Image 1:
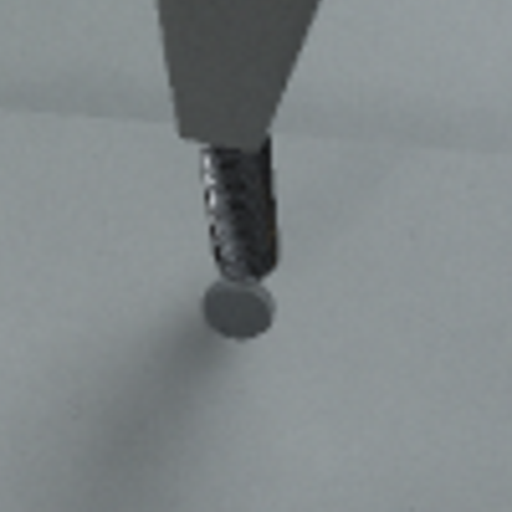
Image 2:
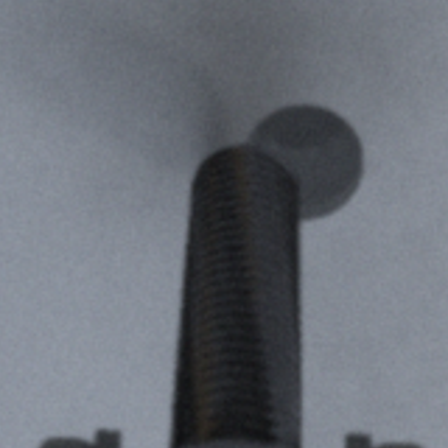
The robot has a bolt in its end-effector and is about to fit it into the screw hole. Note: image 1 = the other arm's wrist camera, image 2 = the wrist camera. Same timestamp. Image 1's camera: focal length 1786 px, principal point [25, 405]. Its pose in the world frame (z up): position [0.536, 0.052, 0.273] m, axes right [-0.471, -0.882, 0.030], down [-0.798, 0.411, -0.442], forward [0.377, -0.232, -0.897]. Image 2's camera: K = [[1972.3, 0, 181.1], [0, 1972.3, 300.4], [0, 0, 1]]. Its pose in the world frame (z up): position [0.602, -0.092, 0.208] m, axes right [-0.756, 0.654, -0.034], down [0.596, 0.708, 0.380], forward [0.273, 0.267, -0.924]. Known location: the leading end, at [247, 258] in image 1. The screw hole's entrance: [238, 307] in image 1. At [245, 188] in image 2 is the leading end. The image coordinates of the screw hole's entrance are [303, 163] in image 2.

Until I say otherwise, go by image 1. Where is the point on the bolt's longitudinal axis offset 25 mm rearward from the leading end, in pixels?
[236, 157]

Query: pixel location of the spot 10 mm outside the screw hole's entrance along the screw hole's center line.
[248, 274]

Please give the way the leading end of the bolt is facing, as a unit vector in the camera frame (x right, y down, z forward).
[0.17, 0.49, 0.86]

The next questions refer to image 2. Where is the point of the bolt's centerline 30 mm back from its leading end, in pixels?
[237, 391]

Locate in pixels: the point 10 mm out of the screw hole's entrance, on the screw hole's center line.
[305, 199]

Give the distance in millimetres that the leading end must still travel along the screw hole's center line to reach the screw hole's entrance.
5.9 mm

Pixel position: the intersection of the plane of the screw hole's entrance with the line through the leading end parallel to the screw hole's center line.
[245, 167]

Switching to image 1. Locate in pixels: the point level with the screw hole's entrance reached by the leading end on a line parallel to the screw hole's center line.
[241, 277]

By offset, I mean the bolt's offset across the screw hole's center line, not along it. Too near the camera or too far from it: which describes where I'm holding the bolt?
Too far from it.

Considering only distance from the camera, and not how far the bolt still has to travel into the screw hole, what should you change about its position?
Move it closer to the camera

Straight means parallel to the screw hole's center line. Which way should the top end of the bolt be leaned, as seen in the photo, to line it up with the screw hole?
Right

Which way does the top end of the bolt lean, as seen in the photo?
Left
